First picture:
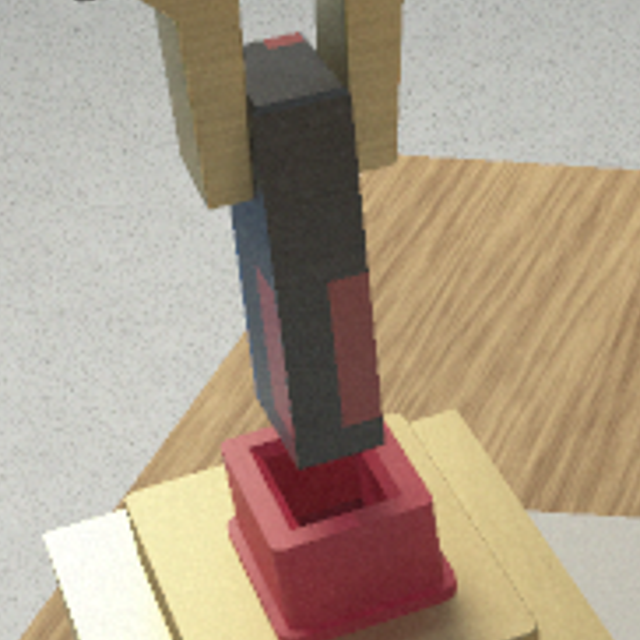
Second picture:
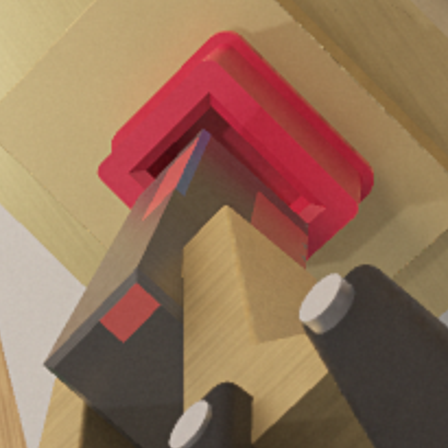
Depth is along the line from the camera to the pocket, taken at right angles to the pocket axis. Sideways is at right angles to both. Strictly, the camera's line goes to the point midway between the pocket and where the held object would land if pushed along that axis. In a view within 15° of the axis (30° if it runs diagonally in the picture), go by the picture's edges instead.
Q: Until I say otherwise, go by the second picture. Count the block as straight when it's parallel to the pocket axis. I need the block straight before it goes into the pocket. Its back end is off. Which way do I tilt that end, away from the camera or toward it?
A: Away from the camera.
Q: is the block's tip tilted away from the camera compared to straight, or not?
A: yes
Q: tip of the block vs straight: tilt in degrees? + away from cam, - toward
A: +2°
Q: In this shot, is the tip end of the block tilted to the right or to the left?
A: It's tilted to the left.
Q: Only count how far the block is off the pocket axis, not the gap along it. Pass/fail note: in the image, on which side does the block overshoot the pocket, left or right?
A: Right
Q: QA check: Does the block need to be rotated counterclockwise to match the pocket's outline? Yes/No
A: No
